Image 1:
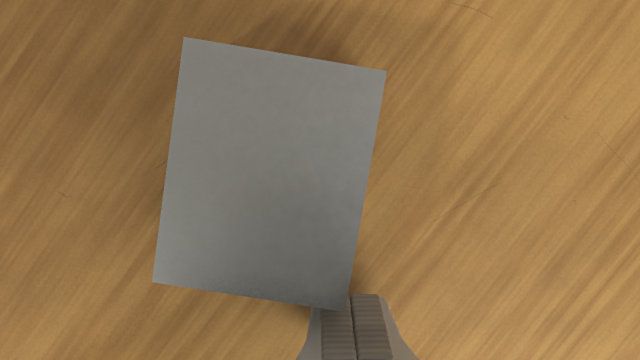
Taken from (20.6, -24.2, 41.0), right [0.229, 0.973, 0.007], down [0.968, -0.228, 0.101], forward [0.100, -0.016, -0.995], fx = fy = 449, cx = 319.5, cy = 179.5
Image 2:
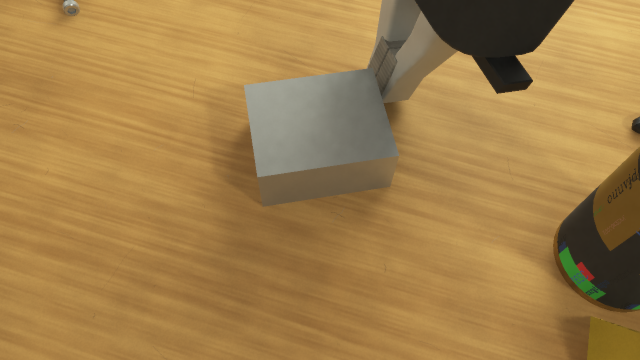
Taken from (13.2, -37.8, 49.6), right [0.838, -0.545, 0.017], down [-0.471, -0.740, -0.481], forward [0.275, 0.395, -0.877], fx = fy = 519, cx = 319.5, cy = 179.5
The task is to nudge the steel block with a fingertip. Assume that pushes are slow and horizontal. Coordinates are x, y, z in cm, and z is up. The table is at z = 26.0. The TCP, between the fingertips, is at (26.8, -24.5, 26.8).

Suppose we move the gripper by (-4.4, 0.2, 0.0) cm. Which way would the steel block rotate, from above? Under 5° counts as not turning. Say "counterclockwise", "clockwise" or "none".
counterclockwise
